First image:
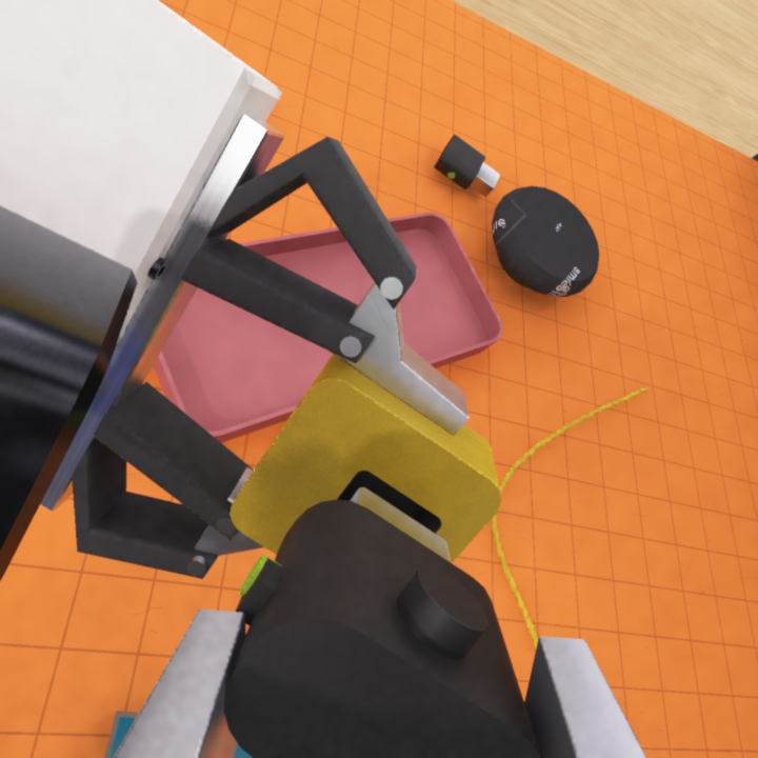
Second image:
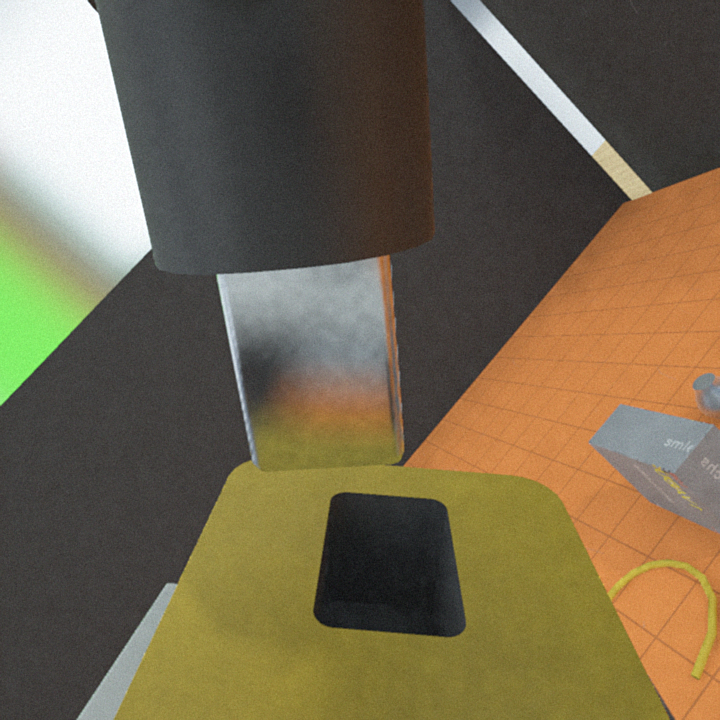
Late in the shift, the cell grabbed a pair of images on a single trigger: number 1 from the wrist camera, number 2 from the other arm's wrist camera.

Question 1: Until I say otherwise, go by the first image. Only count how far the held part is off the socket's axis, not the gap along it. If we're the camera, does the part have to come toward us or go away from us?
away from us

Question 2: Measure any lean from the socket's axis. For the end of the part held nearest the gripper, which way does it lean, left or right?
right

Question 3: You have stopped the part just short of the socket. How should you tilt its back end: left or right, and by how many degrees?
Left, 4°

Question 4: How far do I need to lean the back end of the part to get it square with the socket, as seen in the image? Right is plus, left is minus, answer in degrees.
-4°

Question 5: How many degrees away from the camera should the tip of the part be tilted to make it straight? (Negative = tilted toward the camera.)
-8°

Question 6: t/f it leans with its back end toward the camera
true

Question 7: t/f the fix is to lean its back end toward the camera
false

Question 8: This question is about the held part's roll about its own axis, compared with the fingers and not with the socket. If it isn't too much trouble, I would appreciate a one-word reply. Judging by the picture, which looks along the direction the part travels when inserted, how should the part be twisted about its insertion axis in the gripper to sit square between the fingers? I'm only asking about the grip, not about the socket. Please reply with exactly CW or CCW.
CCW

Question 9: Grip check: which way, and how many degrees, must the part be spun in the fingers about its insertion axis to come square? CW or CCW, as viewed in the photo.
CCW 30°

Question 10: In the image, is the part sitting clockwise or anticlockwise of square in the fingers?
clockwise

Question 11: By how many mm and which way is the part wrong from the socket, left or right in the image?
0.9 mm right

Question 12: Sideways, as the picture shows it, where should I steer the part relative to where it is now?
Further left
